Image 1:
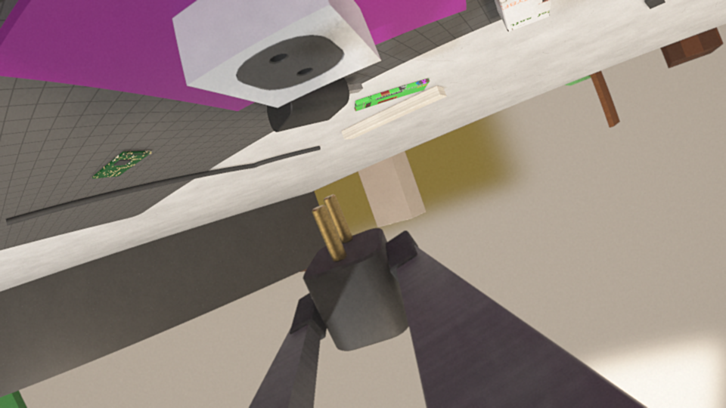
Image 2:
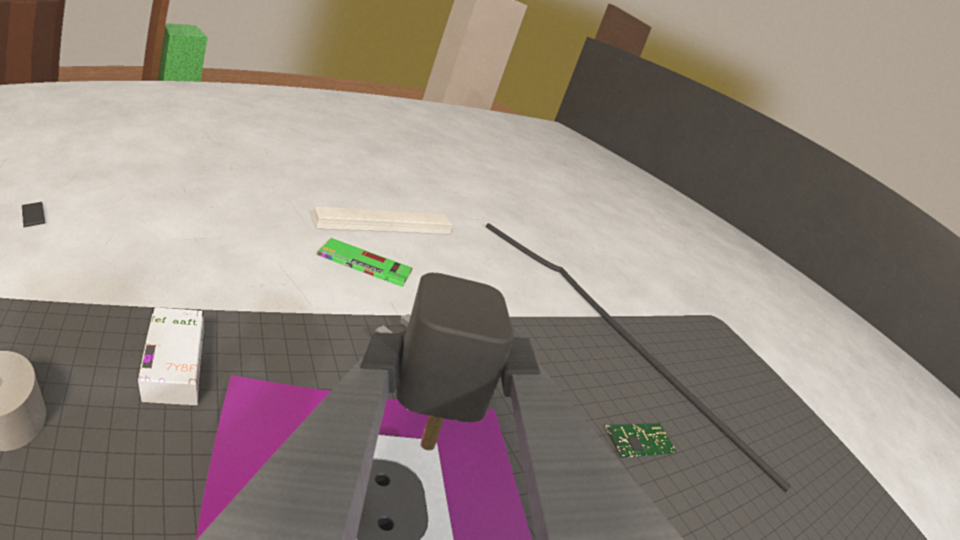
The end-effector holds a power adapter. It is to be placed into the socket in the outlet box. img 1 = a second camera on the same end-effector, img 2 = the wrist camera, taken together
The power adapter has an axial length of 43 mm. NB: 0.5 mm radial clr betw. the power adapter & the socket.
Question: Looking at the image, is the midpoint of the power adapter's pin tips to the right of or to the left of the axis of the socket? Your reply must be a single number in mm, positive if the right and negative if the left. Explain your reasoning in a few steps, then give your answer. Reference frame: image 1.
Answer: Leading end at (323, 201), socket at (292, 65)
Gap along the axis ≈ 44.1 mm
Pushed straight in, it lands at (280, 72)
Its miss has a component of 14.0 px to the left
Scale that way ≈ 3.13 px/mm
Offset = 14.0 / 3.13 = 4.5 mm
=> -4.5

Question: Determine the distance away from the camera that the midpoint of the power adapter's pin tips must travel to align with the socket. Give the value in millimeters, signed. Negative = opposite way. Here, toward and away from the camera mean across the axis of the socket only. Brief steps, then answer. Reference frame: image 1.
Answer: Image 1: leading end at (323, 201), socket at (292, 65)
Image 2: leading end at (427, 425), socket at (384, 501)
Let g be the gap along the axis, d the offset away from image 1's camera, and s the offset to the right in image 1
s ≈ -4.5 mm
In image 1 it looks 41.4 mm out along the axis: 0.92 g + 0.38 d + 0.01 s = 41.4
In image 2 it looks 26.0 mm out along the axis: 0.56 g + 0.83 d + 0.02 s = 26.0
Solving: g = 44.5 mm, d = 1.4 mm
=> -1.4

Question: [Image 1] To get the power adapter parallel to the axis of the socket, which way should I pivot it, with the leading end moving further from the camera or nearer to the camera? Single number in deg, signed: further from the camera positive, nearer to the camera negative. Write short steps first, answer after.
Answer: If it were straight, the power adapter would be seen about 88° from end-on
It's seen about 95° from end-on
Its tail end leans 95 - 88 = 7° further from the camera, so its leading end points nearer to the camera
=> 7

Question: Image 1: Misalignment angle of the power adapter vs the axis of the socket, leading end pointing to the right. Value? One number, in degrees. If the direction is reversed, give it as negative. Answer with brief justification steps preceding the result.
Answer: Leading end at (323, 201)
30 mm back along its center line: (360, 287)
If it were straight, that would be at (356, 292)
The difference has a component of 5.4 px to the right
At about 3.16 px/mm, that's 5.4 / 3.16 = 1.7 mm
Its tail end leans asin(1.7 / 30) = 3° that way, so its leading end points to the left
=> -3

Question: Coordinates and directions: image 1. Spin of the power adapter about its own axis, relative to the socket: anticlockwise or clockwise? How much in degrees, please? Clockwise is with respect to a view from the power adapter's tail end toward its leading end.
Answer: 9° clockwise
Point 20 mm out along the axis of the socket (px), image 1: (312, 122)
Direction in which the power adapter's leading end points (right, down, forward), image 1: [-0.37, -0.92, -0.14]
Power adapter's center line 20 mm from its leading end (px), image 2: (443, 372)
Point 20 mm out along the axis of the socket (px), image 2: (395, 470)
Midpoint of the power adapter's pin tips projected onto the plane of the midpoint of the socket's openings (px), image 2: (397, 501)

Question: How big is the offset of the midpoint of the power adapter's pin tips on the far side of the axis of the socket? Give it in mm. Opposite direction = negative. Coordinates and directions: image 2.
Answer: 1.8

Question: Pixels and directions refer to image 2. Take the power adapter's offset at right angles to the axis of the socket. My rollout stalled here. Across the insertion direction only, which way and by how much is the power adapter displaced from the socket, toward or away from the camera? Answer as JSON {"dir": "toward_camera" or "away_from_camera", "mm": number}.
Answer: {"dir": "away_from_camera", "mm": 1.8}
